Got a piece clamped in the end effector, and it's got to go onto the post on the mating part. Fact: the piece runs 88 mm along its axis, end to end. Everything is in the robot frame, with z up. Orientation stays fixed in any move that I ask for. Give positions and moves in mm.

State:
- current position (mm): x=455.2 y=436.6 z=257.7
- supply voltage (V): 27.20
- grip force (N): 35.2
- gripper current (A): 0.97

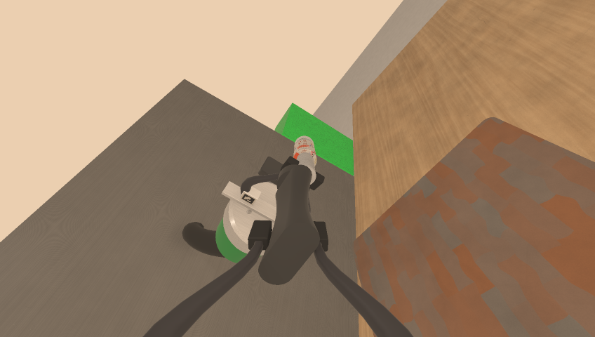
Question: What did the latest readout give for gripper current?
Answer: 0.97 A
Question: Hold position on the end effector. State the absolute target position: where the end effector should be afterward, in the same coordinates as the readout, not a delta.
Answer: x=455.2 y=436.6 z=257.7
